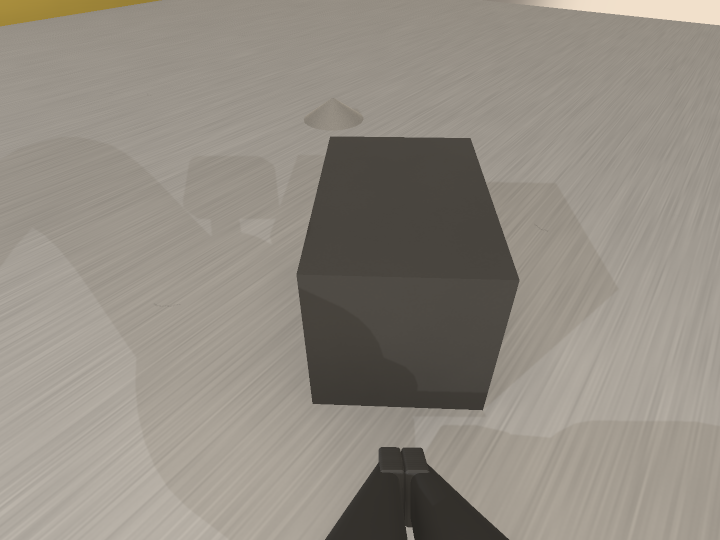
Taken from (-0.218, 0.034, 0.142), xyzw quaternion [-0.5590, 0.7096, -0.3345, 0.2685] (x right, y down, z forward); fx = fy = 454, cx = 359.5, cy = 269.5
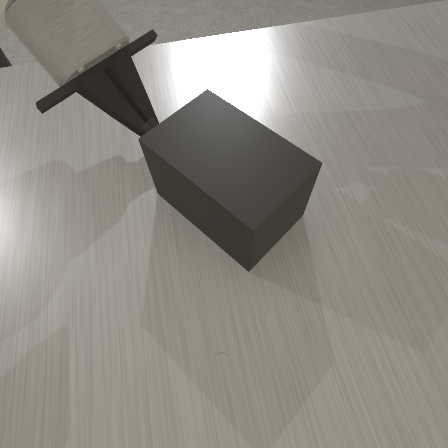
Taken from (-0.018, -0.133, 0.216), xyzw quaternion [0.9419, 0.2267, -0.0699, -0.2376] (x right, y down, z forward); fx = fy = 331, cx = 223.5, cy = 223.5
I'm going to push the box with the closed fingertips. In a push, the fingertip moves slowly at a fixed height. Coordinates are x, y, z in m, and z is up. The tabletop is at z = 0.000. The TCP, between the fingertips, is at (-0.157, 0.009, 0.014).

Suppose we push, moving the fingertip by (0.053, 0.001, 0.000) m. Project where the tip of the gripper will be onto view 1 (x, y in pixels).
(355, 340)

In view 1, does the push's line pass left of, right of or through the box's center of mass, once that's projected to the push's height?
Left of it

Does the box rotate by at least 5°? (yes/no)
yes
